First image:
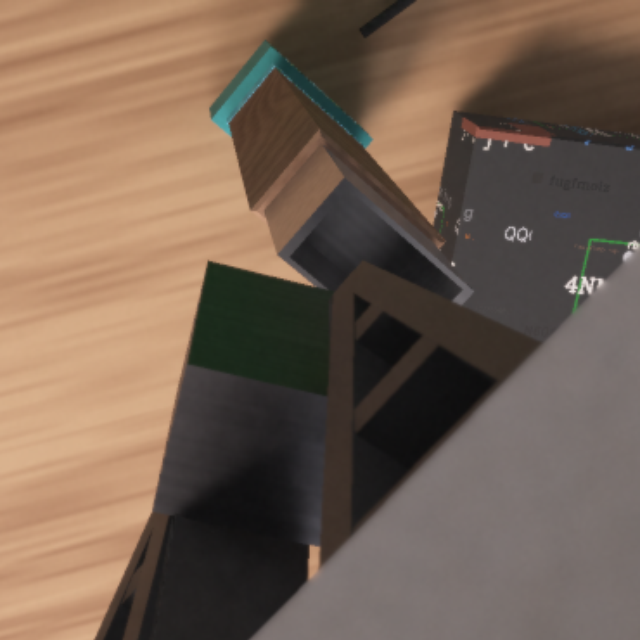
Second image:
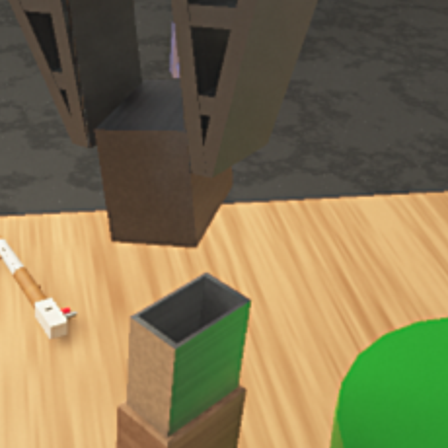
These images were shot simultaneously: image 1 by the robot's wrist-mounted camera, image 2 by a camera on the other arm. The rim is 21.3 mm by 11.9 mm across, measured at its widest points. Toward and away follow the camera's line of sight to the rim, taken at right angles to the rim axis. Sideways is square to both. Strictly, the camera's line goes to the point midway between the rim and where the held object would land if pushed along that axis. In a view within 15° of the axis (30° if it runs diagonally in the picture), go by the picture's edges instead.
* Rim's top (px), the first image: (377, 273)
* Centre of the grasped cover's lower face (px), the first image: (309, 355)
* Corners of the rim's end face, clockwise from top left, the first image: (344, 177), (474, 291), (407, 363), (277, 254)
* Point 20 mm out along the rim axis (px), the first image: (408, 326)
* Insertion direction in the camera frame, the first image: [-0.11, -0.38, 0.92]
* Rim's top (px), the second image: (191, 308)
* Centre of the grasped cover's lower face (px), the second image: (174, 213)
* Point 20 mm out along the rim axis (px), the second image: (199, 221)
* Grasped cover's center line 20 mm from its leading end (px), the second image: (164, 113)
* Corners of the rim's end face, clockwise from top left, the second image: (129, 316), (206, 271), (251, 299), (174, 349)
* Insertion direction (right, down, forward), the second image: [0.01, 0.80, 0.59]
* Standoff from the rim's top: 15 mm
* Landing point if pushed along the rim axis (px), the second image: (170, 275)
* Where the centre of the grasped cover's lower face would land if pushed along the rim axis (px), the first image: (296, 313)
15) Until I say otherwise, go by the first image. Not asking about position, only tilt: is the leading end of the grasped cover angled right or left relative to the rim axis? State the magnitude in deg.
Right, 9°
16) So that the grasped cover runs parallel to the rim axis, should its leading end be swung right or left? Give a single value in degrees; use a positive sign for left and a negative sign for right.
9
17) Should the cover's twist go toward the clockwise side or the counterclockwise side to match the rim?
clockwise
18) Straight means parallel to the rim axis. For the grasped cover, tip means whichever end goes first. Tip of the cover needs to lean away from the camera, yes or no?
Yes
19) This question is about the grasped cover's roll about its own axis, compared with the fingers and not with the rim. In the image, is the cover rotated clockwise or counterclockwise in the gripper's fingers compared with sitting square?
counterclockwise
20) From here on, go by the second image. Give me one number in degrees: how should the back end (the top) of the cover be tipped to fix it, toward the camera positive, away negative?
+6°
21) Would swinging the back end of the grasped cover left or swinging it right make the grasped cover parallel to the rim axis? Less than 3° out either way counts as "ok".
Right
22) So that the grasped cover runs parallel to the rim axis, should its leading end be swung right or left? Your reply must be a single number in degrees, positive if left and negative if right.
9
